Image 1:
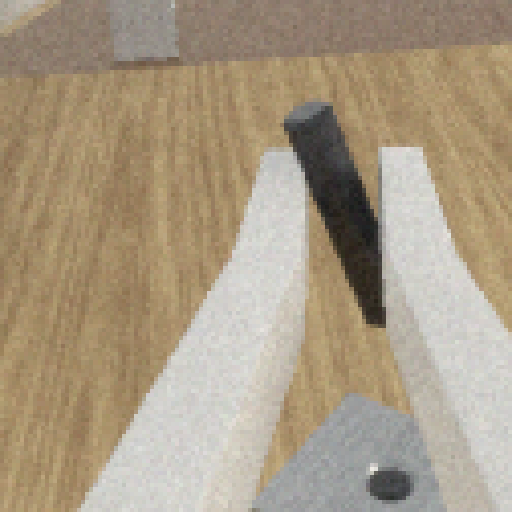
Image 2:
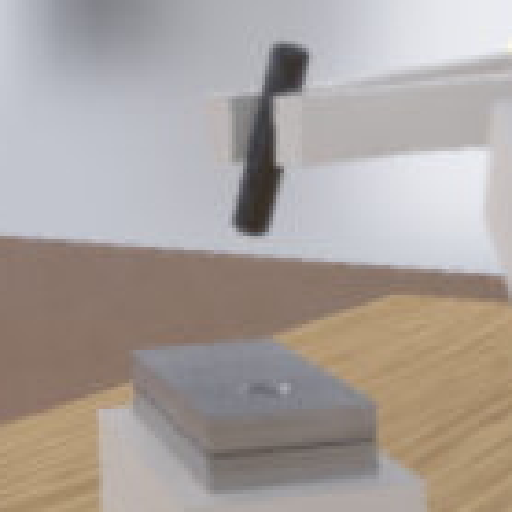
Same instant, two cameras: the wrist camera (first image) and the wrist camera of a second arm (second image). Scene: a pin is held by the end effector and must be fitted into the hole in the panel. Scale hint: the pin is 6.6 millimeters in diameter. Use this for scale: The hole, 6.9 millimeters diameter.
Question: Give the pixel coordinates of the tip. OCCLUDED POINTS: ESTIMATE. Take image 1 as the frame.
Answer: (388, 315)

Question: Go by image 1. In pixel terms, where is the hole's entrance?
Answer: (390, 481)

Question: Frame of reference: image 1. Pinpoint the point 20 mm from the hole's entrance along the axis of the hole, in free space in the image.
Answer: (390, 373)

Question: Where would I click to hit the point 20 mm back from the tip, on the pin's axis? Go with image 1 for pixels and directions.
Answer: (339, 194)

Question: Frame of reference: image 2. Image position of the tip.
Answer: (249, 230)

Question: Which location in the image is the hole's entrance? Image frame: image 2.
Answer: (264, 389)

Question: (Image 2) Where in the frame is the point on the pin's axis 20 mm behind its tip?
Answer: (275, 118)

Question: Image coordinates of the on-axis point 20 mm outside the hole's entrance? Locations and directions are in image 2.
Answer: (261, 274)

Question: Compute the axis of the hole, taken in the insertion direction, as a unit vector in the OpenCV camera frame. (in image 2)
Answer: [0.04, 0.99, 0.12]

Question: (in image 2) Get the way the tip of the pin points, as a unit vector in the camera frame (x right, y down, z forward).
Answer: [-0.19, 0.92, 0.33]

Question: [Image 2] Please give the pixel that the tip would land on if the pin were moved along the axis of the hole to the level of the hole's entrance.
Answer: (253, 392)

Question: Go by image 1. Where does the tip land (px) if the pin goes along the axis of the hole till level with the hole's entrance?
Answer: (387, 466)

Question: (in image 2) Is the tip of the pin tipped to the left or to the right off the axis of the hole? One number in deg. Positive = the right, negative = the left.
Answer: -14

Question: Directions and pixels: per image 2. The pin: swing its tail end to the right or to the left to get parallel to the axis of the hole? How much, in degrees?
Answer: 14° left

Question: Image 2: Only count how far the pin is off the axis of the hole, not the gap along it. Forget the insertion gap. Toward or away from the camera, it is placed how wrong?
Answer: Too much toward the camera

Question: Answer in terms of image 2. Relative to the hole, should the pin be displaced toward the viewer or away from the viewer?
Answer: Away from the viewer

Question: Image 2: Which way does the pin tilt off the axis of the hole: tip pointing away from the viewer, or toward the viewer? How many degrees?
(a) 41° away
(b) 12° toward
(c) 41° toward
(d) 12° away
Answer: d

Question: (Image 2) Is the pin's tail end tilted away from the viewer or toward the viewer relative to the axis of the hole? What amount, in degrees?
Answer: 12° toward
